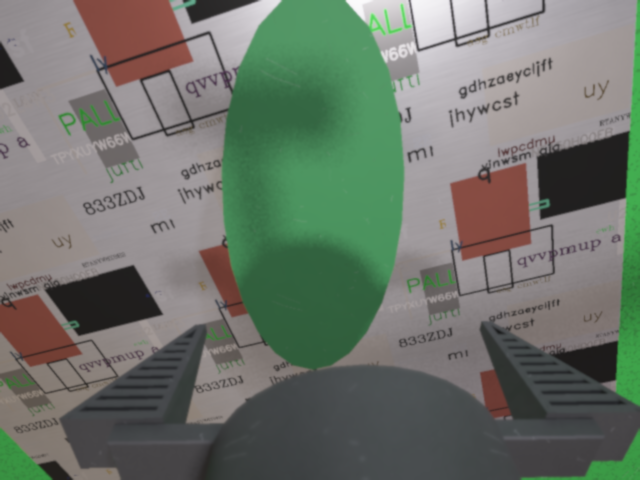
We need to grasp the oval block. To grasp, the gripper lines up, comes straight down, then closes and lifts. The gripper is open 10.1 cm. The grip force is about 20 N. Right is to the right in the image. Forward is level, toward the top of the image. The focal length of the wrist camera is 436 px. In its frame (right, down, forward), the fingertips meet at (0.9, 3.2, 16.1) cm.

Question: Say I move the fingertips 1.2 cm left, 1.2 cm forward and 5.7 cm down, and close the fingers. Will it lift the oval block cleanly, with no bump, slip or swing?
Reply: No.

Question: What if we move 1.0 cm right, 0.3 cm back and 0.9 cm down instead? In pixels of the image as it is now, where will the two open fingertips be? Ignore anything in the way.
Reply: (237, 318) and (495, 316)

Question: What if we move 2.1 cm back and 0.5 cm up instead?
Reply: (210, 380) and (475, 377)

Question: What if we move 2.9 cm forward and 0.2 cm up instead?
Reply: (193, 265) and (498, 262)

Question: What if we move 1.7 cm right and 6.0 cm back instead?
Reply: (262, 434) and (494, 432)

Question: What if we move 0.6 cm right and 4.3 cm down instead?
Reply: (239, 266) and (461, 263)

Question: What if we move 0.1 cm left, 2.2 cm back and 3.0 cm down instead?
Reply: (224, 322) and (446, 320)

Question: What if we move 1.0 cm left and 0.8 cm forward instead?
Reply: (176, 311) and (456, 309)
